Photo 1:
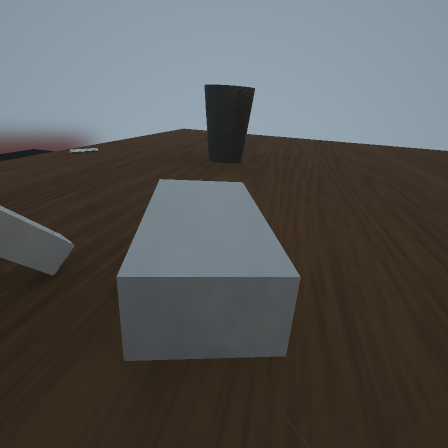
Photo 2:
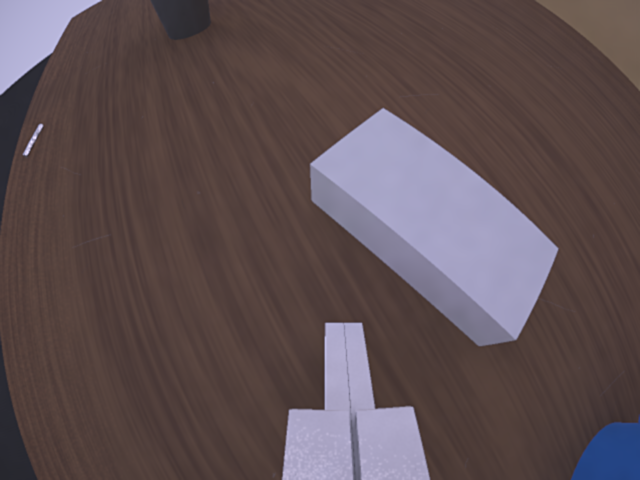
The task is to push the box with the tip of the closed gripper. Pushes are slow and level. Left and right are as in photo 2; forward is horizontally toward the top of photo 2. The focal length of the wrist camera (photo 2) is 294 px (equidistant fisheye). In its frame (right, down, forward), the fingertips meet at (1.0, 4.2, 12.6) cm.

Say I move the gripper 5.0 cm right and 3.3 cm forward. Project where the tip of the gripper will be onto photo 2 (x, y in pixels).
(439, 263)

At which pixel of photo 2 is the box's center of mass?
(436, 222)

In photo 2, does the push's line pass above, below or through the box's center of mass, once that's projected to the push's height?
Below it

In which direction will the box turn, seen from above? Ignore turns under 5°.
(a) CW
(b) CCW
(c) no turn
b
